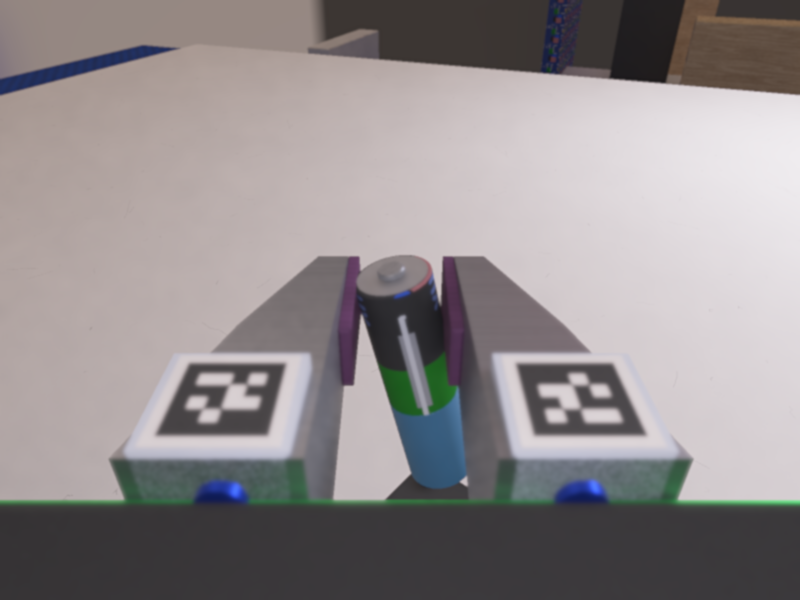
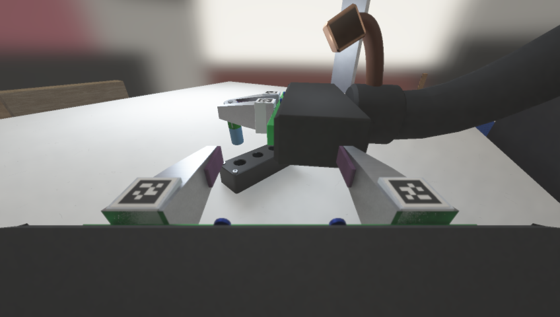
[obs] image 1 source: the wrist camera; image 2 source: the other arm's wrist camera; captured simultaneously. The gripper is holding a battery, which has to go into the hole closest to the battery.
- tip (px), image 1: [441, 462]
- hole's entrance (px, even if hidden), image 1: [456, 541]
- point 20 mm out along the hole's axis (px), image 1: [460, 489]
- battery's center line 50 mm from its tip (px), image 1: [392, 274]
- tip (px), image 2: [237, 141]
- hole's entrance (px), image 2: [239, 162]
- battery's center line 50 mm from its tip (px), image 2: [230, 102]
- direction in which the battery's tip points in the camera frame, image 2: [0.00, 0.75, 0.66]
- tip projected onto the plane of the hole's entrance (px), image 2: [240, 164]
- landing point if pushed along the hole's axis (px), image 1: [436, 548]

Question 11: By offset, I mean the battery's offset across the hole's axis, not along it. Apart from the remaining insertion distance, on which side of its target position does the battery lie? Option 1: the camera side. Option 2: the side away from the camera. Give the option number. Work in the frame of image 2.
1

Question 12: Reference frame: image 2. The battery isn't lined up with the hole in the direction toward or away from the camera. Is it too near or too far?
Too near

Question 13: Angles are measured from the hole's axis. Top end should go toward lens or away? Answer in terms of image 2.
away

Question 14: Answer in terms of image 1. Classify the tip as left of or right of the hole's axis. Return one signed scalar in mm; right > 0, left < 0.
-4.7

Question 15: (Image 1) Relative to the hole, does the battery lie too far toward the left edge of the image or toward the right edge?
It lies too far toward the left edge.
